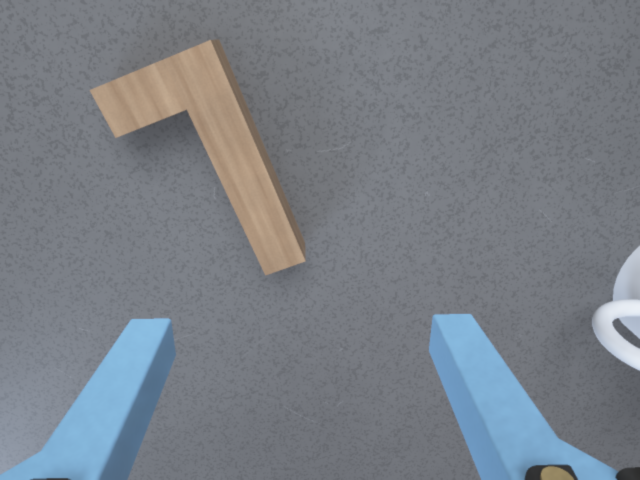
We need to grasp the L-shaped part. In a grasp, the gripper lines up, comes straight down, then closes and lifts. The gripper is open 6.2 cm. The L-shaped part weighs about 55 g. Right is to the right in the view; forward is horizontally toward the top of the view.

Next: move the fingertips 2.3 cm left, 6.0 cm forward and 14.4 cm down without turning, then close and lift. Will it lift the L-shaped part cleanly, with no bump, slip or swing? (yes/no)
no
